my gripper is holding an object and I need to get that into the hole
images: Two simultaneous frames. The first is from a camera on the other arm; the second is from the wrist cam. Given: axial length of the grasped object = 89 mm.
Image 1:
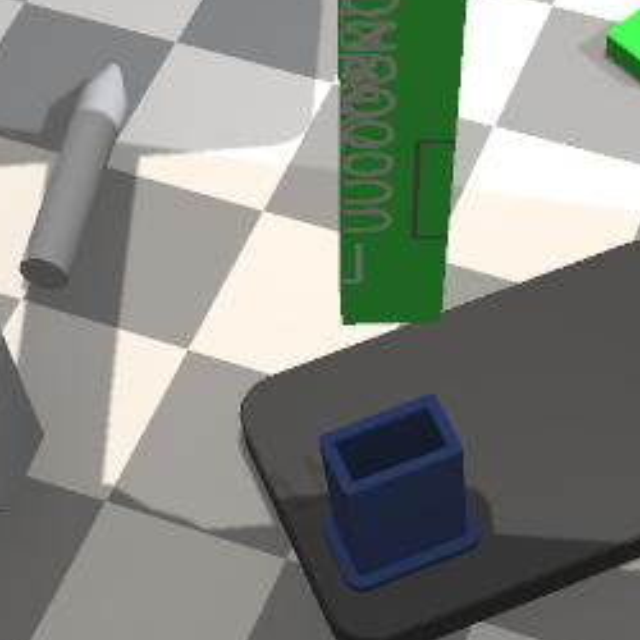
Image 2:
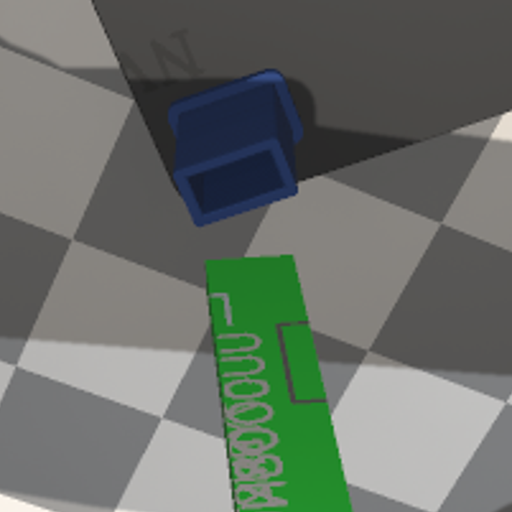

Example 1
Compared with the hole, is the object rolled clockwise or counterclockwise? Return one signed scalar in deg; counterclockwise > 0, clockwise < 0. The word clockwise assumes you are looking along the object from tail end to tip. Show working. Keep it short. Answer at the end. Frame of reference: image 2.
Across its tip, its midline runs from (205, 275) to (293, 269)
Matched to the hole, that would run from (208, 287) to (290, 257)
So it's rolled about 19° clockwise
So: -19

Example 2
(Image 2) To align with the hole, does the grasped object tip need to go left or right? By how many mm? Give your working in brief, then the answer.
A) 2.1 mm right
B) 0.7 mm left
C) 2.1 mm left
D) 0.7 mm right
Tip at (249, 272), hole at (235, 183)
Gap along the axis ≈ 32.4 mm
Pushed straight in, it lands at (247, 179)
Its miss has a component of 12.0 px right
Scale that way ≈ 5.74 px/mm
Offset = 12.0 / 5.74 = 2.1 mm
So: C

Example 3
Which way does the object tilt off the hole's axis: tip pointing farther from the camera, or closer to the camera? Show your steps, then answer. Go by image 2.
If it were straight, the object would be seen about 30° from end-on
It's seen about 32° from end-on
Its tail end leans 32 - 30 = 2° farther from the camera, so its tip points closer to the camera
So: closer

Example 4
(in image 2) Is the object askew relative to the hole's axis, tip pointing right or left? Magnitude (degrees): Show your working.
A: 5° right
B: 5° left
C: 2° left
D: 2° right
Tip at (249, 272)
50 mm back along its center line: (287, 486)
If it were straight, that would be at (253, 476)
The difference has a component of 34.1 px right
At about 8.11 px/mm, that's 34.1 / 8.11 = 4.2 mm
Its tail end leans asin(4.2 / 50) = 5° that way, so its tip points left
So: B
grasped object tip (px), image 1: (390, 307)
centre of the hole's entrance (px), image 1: (390, 443)
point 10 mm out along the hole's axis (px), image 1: (386, 406)
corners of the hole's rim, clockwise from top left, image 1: (333, 441), (427, 406), (447, 444), (353, 481)
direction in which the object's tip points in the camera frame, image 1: [-0.06, 0.45, 0.89]
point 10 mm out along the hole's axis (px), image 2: (235, 210)
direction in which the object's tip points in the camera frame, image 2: [-0.11, -0.49, 0.87]
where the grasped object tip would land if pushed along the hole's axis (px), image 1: (403, 437)
